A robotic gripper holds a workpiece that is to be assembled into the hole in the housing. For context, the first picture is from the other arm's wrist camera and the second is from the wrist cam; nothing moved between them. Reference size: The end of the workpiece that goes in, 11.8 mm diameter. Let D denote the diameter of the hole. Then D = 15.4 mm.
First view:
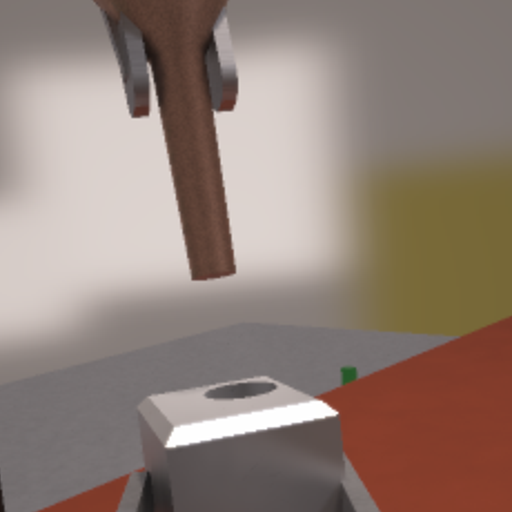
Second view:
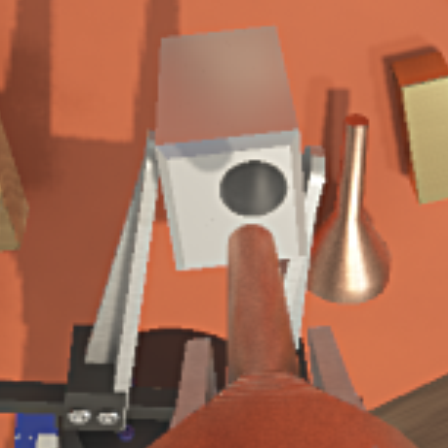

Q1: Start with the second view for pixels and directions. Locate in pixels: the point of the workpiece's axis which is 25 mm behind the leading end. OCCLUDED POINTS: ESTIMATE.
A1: x=258, y=316

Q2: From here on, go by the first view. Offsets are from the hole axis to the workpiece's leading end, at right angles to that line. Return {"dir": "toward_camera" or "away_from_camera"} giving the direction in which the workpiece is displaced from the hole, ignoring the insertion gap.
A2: {"dir": "away_from_camera"}

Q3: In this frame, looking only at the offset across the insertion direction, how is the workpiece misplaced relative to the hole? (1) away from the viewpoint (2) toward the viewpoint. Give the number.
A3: 1

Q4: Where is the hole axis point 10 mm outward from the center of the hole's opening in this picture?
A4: x=234, y=342

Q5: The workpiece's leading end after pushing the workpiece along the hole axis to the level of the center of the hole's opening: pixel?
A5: x=228, y=389

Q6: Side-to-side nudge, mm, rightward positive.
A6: 2.5 mm

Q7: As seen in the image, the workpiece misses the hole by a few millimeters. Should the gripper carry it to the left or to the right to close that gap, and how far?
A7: To the right, 2.5 mm

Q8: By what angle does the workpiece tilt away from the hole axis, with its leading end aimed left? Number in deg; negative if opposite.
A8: -3

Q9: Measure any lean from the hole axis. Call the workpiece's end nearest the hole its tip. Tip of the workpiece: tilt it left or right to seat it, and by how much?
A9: Left by 3°

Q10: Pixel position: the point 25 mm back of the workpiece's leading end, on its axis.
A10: x=194, y=159

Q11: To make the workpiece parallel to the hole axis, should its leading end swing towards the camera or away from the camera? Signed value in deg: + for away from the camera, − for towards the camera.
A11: +8

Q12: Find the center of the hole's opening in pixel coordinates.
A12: x=240, y=390

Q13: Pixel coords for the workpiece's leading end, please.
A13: x=214, y=276

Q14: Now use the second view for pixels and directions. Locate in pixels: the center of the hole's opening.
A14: x=253, y=189

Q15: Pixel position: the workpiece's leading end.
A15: x=251, y=244

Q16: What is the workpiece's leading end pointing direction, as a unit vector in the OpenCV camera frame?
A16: [-0.04, -0.37, 0.93]

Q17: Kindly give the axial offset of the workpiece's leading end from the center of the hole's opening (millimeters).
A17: 23.9

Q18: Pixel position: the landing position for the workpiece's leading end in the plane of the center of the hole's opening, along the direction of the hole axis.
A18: x=244, y=178

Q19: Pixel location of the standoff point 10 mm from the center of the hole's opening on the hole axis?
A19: x=256, y=215
